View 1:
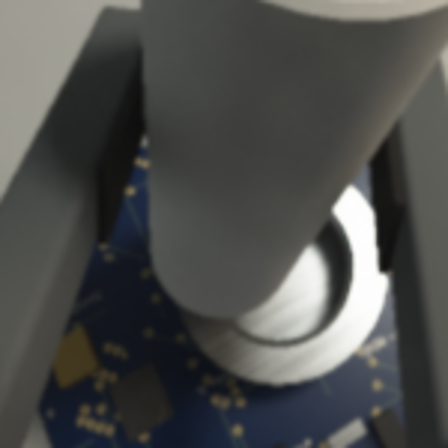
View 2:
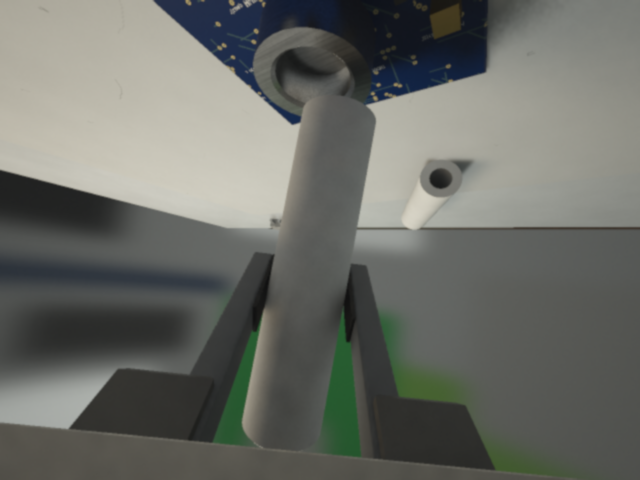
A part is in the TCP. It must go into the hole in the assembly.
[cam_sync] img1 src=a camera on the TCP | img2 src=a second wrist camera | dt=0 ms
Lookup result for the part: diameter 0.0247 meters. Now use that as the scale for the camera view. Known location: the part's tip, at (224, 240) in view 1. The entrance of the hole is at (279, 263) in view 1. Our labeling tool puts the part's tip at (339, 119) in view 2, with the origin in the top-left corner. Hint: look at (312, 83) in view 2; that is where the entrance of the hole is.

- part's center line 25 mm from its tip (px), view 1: (236, 197)
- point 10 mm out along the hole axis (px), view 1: (283, 254)
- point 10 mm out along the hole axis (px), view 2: (308, 111)
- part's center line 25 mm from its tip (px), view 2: (325, 191)
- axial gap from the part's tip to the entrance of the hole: 11 mm
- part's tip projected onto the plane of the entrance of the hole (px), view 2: (342, 90)
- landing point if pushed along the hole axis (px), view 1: (224, 250)
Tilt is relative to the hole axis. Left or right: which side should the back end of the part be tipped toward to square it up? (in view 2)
Right
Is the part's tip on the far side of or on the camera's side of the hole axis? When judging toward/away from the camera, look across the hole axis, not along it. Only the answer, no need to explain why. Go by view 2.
far side
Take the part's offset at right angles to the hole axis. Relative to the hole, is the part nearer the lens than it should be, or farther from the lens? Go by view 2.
Farther
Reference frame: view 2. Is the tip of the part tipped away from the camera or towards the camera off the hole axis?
towards
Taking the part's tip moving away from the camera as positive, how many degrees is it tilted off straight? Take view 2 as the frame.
-4°
